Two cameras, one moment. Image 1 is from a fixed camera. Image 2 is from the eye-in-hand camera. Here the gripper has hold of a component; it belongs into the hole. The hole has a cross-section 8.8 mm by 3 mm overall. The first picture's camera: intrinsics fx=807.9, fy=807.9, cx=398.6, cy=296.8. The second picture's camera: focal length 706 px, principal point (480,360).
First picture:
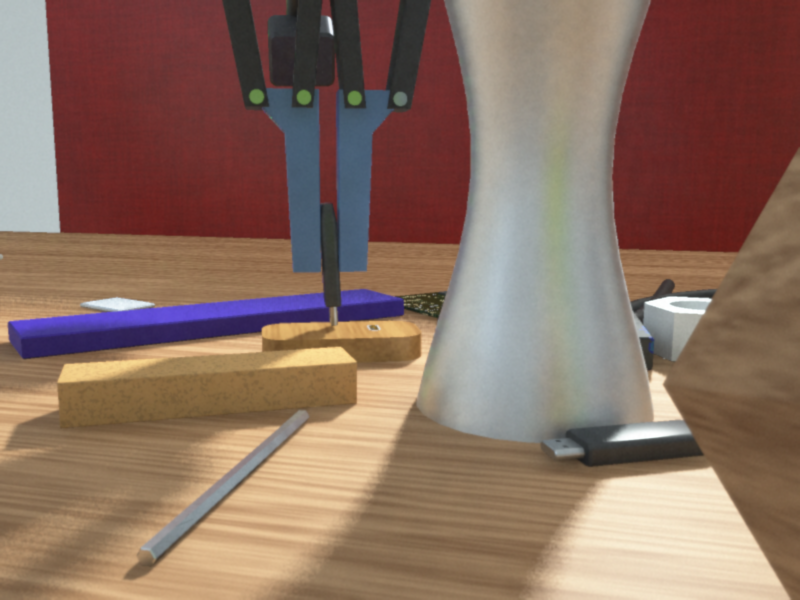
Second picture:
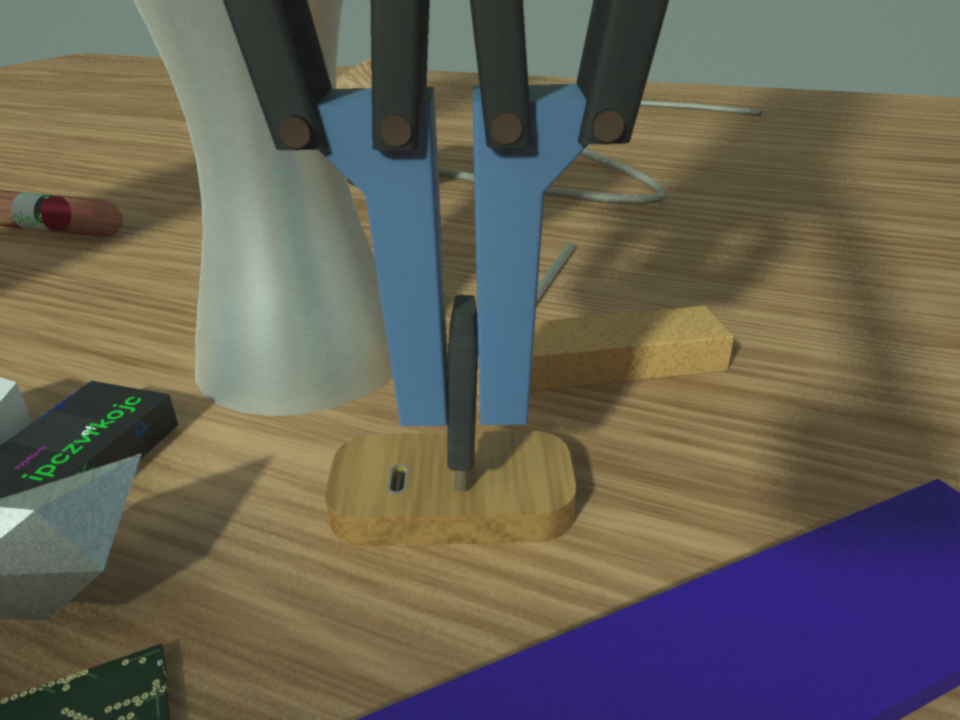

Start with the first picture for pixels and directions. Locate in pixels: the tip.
(333,323)

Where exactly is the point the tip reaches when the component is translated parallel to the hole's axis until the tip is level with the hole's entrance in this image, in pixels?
(333,327)

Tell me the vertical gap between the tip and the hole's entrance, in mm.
1.3

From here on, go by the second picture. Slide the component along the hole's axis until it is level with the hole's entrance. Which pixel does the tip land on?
(460,484)

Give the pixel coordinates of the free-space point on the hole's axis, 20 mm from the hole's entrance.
(390,403)

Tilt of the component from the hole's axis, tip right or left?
Left

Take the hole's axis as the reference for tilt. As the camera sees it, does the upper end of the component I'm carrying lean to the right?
Yes

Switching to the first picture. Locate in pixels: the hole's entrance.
(373,327)

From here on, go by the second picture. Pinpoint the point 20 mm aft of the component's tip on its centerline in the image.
(462,402)

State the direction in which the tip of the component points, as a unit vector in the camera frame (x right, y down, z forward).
[-0.03, 0.86, 0.51]

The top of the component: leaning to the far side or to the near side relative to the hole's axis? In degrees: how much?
0°

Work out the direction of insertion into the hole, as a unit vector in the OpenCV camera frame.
[0.02, 0.85, 0.52]

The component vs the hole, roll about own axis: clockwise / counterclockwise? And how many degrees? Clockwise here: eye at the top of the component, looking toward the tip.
1° clockwise

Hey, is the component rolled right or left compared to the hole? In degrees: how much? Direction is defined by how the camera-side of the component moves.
1° left

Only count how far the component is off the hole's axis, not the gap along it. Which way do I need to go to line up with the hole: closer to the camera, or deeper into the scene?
Deeper into the scene.

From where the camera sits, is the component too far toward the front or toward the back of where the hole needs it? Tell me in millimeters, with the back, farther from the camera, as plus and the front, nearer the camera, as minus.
-3.7 mm

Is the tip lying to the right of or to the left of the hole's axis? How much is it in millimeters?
13.5 mm right

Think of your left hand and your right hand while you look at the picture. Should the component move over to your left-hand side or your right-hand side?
It should move over to the left-hand side.

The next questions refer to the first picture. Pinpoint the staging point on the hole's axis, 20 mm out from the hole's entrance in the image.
(373,271)

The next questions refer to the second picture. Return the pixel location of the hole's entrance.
(398,478)

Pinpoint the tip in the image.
(460,479)

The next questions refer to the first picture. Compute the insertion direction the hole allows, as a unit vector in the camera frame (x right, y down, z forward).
[-0.01, 0.99, 0.16]
